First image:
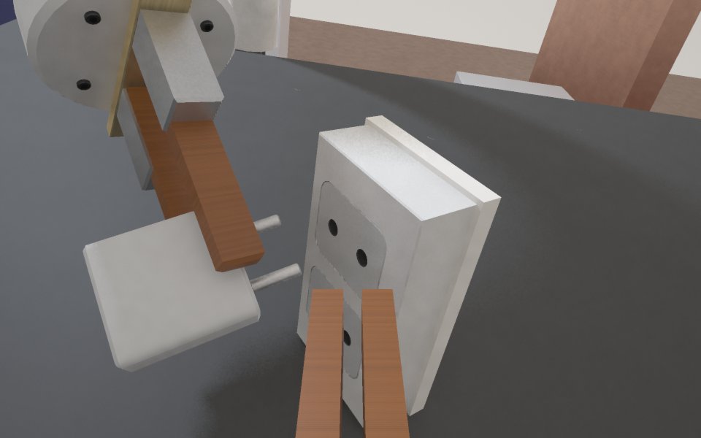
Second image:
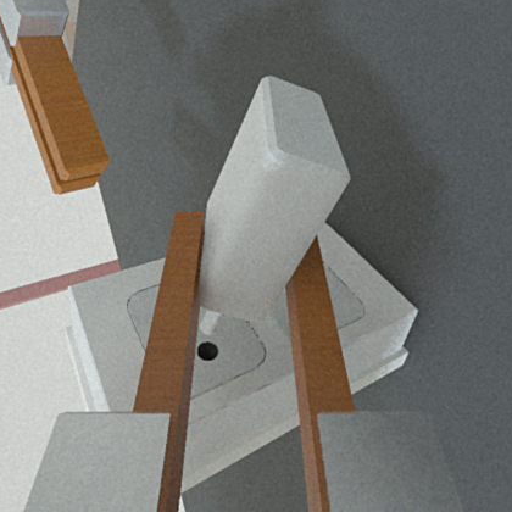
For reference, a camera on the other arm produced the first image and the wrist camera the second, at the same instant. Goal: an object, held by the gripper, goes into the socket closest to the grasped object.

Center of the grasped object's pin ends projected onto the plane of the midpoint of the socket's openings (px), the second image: (204, 345)
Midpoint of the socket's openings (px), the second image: (194, 326)
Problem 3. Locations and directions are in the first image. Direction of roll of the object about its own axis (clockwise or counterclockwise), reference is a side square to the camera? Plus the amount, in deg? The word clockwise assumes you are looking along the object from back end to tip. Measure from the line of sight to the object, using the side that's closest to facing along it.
Counterclockwise, 16 degrees
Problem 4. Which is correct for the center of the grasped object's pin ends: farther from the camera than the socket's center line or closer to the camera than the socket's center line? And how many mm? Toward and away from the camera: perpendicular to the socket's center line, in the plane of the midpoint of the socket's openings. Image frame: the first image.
Farther, 5.3 mm
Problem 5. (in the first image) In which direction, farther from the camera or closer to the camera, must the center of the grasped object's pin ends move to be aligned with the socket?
Closer
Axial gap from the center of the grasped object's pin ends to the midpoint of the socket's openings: 19.2 mm
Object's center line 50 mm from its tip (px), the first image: (140, 297)
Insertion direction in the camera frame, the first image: [0.82, -0.22, 0.52]
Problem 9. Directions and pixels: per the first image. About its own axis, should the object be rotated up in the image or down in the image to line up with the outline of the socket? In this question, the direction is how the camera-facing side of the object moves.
Up
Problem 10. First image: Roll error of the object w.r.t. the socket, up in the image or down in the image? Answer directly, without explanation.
Down
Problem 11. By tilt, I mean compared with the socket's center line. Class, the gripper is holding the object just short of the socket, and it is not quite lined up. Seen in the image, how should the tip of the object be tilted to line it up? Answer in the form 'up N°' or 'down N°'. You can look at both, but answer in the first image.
down 4°
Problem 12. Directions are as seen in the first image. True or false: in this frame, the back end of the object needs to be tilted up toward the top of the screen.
True
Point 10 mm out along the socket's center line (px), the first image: (322, 249)
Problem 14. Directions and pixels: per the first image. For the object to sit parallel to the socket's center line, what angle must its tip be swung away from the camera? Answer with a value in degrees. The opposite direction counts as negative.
14
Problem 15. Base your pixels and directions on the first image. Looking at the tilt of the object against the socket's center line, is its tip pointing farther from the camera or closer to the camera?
Closer
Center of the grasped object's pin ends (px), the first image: (289, 243)
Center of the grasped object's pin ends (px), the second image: (209, 300)
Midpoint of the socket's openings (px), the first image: (346, 242)
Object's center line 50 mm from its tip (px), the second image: (282, 156)
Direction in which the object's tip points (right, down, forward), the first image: [0.90, -0.32, 0.30]
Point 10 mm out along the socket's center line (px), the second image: (196, 304)
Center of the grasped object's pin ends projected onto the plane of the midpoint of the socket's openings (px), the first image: (336, 230)
